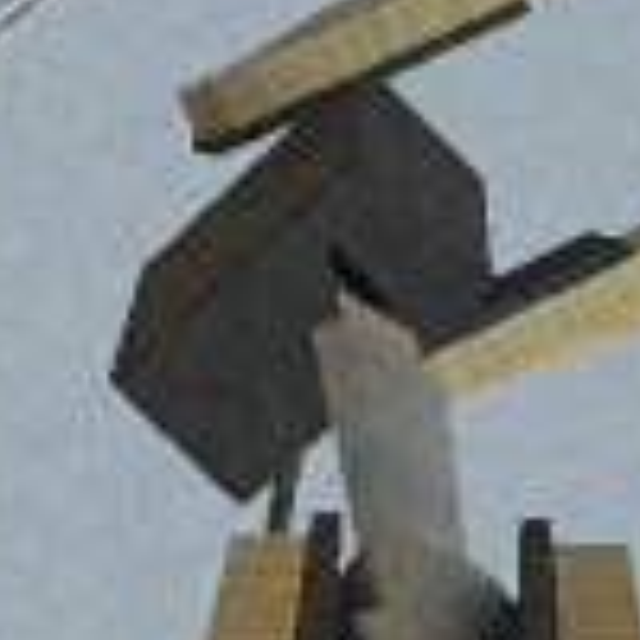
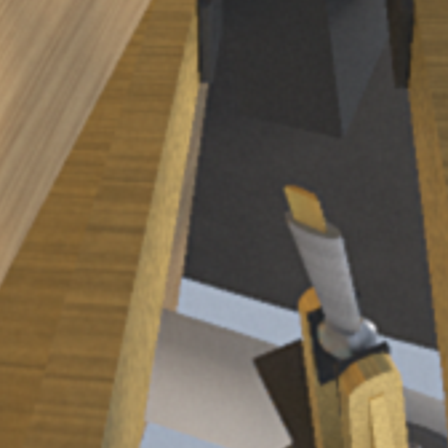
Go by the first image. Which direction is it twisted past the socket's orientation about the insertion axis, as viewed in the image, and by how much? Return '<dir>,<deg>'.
counterclockwise,13
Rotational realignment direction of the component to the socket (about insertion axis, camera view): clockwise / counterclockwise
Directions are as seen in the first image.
clockwise
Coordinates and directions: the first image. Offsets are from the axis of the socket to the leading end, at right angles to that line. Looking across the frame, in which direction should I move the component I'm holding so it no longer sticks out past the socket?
To the left.
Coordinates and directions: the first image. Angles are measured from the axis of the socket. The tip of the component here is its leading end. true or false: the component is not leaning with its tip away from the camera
true
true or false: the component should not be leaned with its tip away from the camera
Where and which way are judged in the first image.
false
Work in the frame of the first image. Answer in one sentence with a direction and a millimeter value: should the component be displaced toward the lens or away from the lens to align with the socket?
It should be displaced 4.4 mm away from the lens.
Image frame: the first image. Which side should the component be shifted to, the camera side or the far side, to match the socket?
The far side, 4.4 mm.
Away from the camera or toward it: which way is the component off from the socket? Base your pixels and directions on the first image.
toward
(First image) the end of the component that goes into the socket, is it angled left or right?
left
